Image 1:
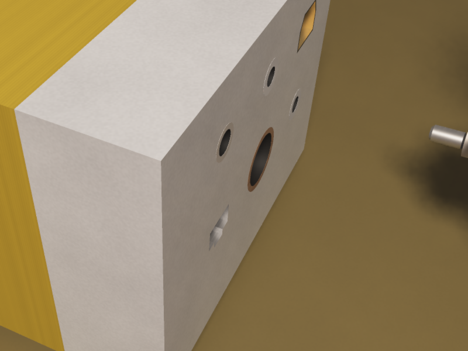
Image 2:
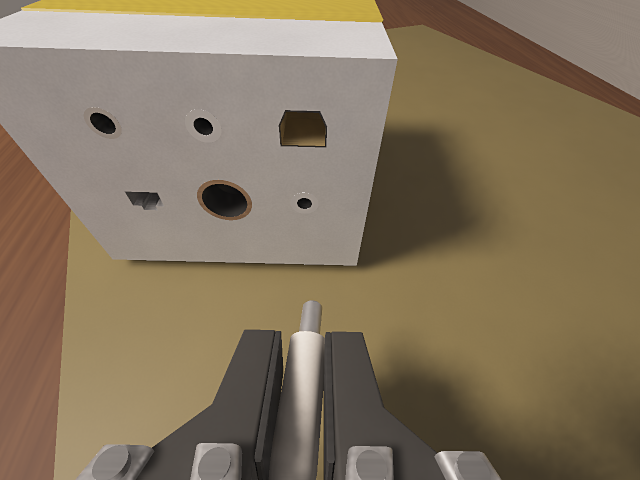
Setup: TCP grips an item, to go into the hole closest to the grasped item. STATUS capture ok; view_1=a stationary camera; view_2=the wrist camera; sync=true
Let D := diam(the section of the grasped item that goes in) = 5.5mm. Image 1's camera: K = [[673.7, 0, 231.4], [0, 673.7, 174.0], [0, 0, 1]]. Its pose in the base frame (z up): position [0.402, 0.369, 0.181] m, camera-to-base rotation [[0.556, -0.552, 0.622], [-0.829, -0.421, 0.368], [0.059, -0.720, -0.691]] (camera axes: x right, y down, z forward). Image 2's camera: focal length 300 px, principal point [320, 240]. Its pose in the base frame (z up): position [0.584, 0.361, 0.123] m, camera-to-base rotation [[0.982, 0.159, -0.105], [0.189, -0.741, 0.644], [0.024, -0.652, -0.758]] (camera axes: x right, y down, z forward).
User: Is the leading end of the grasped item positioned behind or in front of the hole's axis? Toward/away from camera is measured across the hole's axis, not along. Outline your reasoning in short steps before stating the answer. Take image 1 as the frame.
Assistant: Image 1: leading end at [430, 132], hole at [295, 104]
Image 2: leading end at [312, 304], hole at [304, 203]
Let g be the gap along the axis, d the offset away from image 1's camera, and s the offset downward in image 1
s ≈ -4.3 mm
In image 1 it looks 43.4 mm out along the axis: 0.98 g + 0.2 d = 43.4
In image 2 it looks 4.3 mm across the axis (right is positive): 0.83 d - 0.56 s = 4.3
Solving: g = 43.8 mm, d = 2.3 mm
Final answer: Behind
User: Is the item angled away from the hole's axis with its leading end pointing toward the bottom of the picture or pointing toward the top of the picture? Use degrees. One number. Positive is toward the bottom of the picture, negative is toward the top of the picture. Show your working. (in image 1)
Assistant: Leading end at [430, 132]
10 mm back along its center line: [462, 140]
If it were straight, that would be at [462, 141]
The difference has a component of 1.1 px toward the top of the picture
At about 3.25 px/mm, that's 1.1 / 3.25 = 0.3 mm
Its tail end leans asin(0.3 / 10) = 2° that way, so its leading end points toward the bottom of the picture
Final answer: 2
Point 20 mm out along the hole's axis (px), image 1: [353, 122]
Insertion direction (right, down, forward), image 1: [-0.91, -0.32, 0.25]
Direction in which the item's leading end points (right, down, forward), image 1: [-0.88, -0.29, 0.37]
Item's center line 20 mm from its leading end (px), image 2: [304, 376]
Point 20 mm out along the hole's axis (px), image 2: [301, 243]
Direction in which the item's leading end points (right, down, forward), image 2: [0.09, -0.68, 0.72]
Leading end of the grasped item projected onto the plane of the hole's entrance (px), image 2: [316, 200]
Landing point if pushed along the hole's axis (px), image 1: [300, 92]
